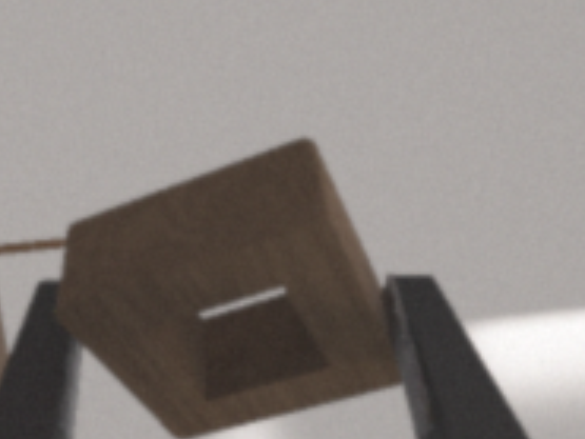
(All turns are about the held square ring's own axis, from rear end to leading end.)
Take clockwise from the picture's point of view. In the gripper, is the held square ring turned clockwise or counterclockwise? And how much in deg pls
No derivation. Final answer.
25° counterclockwise
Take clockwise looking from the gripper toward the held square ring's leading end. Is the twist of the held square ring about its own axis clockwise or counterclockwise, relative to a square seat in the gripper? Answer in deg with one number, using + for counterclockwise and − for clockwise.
25
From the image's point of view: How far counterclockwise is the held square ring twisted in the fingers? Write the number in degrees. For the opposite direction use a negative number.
25
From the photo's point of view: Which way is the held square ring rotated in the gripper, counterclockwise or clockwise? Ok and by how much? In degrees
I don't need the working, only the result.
25° counterclockwise
